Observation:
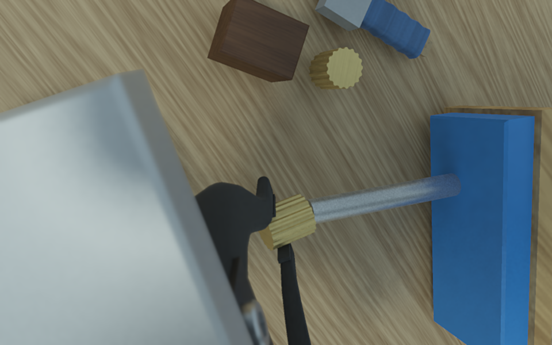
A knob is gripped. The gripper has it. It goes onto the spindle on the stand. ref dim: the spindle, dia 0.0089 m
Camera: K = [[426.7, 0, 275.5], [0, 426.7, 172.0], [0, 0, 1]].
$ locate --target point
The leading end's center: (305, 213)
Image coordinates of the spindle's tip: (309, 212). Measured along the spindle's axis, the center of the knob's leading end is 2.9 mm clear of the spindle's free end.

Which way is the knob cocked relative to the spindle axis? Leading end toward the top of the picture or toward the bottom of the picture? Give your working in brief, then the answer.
Leading end at (305, 213)
10 mm back along its center line: (279, 224)
If it were straight, that would be at (277, 218)
The difference has a component of 5.5 px toward the bottom of the picture
At about 3.04 px/mm, that's 5.5 / 3.04 = 1.8 mm
Its tail end leans asin(1.8 / 10) = 10° that way, so its leading end points toward the top of the picture
Answer: Up
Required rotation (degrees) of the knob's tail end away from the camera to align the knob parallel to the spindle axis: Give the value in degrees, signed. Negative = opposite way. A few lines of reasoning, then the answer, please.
If it were straight, the knob would be seen about 70° from end-on
It's seen about 68° from end-on
Its tail end leans 70 - 68 = 2° nearer to the camera, so its leading end points further from the camera
Answer: 2
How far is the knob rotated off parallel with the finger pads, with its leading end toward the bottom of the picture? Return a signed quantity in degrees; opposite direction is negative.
4
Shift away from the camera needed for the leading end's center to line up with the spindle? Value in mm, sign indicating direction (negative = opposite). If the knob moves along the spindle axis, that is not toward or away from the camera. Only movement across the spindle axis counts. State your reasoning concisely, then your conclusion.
Leading end at (305, 213), spindle at (309, 212)
Gap along the axis ≈ 2.9 mm
Pushed straight on, it lands at (312, 211)
Its miss has a component of 3.9 px nearer to the camera
Scale that way ≈ 1.05 px/mm
Offset = 3.9 / 1.05 = 3.7 mm
Answer: 3.7
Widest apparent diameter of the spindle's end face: 26 px
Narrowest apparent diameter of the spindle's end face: 9 px
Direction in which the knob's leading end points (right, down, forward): [0.88, -0.32, 0.34]
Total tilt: 11°
